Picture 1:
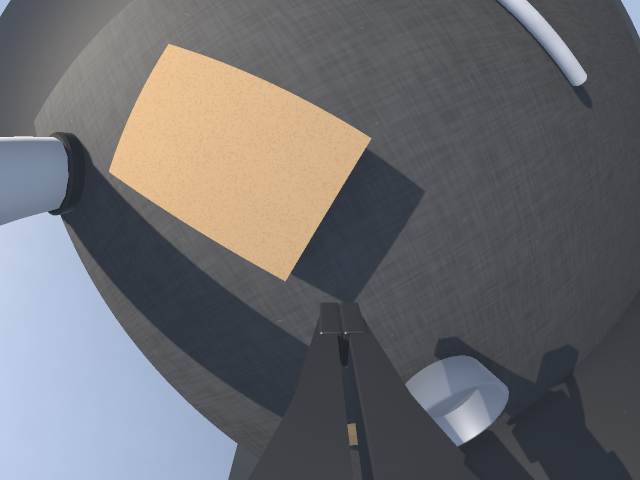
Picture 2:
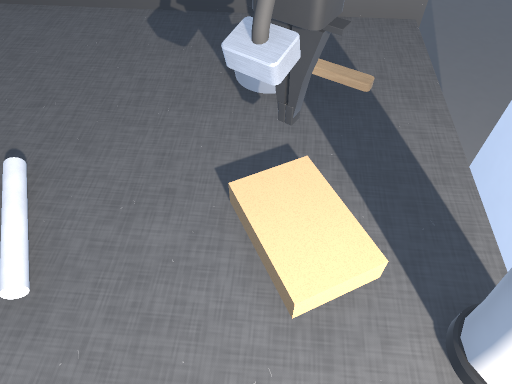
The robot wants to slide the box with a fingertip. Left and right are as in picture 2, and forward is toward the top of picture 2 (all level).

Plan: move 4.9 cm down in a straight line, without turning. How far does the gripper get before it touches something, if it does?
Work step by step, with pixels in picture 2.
Path of the gripper's tip: [288, 118] to [286, 148]
Height above the table: 7.6 cm to 2.7 cm
Nothing is in the way.
Answer: All the way
